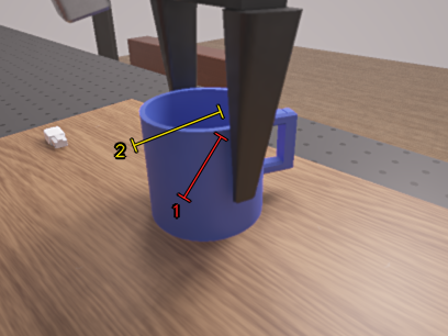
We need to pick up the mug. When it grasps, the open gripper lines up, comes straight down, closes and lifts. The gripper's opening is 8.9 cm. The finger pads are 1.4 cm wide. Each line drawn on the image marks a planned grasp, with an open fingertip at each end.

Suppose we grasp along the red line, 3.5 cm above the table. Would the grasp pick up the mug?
Yes
